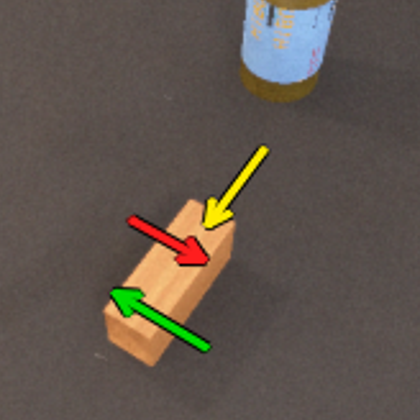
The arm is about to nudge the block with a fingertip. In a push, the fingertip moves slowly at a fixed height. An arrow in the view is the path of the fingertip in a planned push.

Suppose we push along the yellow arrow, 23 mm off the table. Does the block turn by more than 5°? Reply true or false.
false

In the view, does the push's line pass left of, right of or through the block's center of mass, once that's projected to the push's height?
Through it

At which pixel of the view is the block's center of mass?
(171, 281)

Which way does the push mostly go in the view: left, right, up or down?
down

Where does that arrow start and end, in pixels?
From (263, 150) to (208, 224)
